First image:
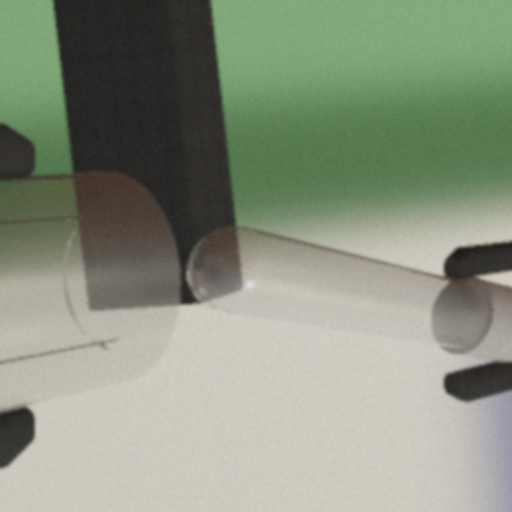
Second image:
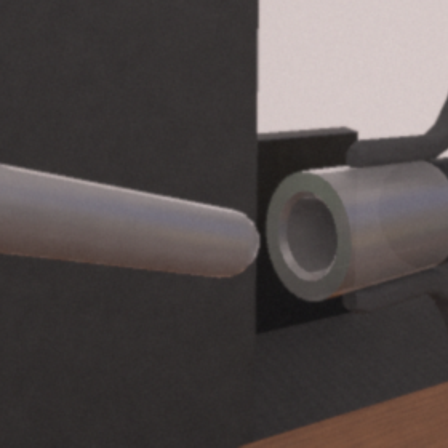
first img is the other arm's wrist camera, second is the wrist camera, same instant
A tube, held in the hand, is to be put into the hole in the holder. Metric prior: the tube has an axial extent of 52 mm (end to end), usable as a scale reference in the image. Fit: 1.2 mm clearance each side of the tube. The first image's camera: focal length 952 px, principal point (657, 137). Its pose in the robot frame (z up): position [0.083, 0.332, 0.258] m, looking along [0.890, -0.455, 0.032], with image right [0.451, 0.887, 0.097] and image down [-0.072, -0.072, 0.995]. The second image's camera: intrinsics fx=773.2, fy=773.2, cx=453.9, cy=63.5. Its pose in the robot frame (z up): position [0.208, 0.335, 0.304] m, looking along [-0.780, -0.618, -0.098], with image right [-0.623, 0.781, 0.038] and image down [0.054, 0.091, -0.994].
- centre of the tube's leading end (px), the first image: (199, 262)
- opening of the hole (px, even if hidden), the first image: (111, 277)
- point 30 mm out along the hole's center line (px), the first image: (361, 243)
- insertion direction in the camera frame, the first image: [-0.46, 0.00, -0.89]
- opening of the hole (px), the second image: (306, 235)
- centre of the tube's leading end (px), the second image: (249, 247)
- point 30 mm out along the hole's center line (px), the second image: (105, 276)
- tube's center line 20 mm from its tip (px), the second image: (116, 226)
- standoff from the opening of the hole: 9 mm
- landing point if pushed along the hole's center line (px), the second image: (302, 236)
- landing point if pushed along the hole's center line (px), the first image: (105, 274)
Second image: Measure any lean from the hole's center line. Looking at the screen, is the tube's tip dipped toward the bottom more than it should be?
Yes
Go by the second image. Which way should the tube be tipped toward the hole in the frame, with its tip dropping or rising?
rising
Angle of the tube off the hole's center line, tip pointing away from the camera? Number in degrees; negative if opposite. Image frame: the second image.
6
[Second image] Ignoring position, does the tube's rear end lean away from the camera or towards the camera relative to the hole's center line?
towards
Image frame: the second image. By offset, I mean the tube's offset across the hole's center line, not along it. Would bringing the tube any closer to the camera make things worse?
No
